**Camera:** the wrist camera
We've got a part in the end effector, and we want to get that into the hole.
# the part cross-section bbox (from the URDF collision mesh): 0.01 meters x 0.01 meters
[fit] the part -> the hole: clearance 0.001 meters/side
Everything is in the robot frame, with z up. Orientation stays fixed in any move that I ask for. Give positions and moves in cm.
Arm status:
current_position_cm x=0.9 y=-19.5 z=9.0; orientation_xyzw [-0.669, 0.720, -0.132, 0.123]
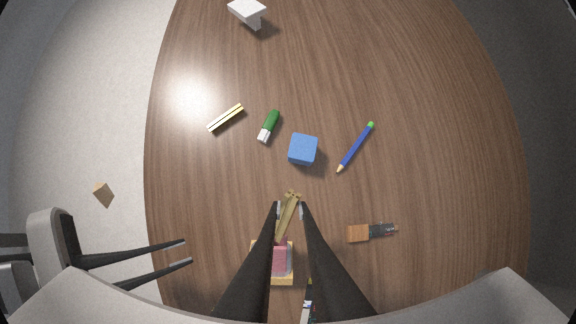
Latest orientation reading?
[-0.669, 0.720, -0.132, 0.123]
